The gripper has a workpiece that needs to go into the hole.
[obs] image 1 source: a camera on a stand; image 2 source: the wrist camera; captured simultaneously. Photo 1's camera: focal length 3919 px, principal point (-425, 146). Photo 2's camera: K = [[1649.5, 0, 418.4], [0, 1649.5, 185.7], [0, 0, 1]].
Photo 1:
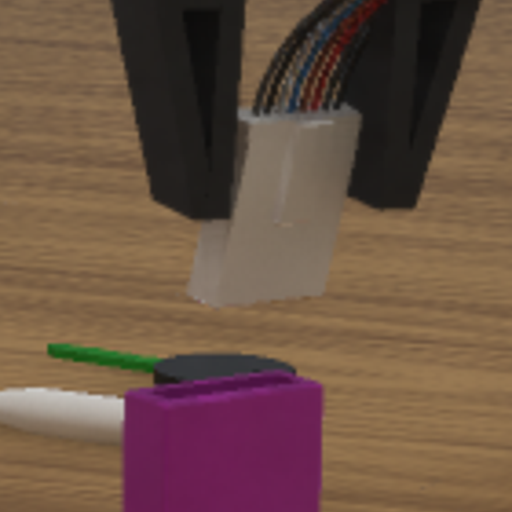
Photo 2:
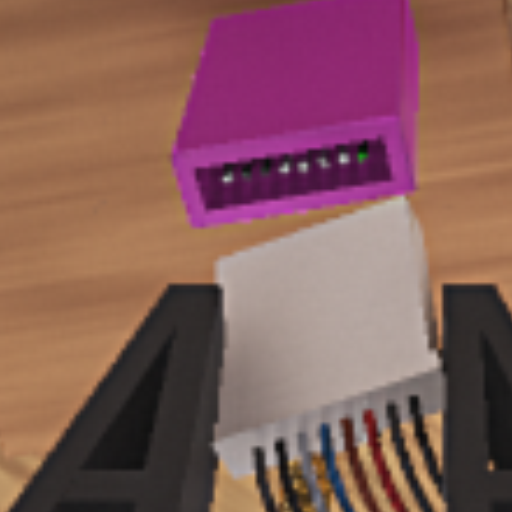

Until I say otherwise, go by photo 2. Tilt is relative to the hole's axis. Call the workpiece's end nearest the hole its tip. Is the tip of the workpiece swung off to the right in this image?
No.
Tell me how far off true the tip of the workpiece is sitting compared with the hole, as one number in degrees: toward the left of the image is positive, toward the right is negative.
8°
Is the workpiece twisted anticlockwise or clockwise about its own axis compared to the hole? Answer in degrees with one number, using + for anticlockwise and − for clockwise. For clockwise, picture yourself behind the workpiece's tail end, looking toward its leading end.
9
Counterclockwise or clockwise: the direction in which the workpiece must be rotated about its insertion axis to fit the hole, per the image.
clockwise
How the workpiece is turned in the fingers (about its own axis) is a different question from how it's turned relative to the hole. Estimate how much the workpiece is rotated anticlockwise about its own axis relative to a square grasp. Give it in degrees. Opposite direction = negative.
20
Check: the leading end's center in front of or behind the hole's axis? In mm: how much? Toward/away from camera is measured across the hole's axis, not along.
behind, 0.7 mm
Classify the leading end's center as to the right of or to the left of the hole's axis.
right
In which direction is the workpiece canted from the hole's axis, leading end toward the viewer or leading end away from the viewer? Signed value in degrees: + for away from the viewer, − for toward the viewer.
-9
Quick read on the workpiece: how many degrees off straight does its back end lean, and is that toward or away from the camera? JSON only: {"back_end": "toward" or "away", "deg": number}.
{"back_end": "away", "deg": 9}
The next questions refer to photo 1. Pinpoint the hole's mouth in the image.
(224, 386)
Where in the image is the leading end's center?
(255, 296)
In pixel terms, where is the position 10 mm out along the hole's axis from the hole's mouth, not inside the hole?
(225, 304)
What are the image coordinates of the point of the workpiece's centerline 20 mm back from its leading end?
(290, 138)
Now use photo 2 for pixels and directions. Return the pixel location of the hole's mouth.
(293, 174)
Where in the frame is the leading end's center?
(319, 242)
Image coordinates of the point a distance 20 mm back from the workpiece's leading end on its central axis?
(332, 395)
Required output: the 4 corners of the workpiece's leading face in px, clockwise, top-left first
(216, 257), (404, 192), (421, 226), (236, 289)
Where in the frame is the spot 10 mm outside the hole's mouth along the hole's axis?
(285, 225)
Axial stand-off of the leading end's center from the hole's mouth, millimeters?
11.0 mm
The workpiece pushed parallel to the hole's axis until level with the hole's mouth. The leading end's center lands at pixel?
(325, 185)
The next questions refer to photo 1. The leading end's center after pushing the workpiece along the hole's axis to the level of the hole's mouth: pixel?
(253, 386)
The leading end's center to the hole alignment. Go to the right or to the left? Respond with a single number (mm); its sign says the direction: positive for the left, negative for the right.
3.4
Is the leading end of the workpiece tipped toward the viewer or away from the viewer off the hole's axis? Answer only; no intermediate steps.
away
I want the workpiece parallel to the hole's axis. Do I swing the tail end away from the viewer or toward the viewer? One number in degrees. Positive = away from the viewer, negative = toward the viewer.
6
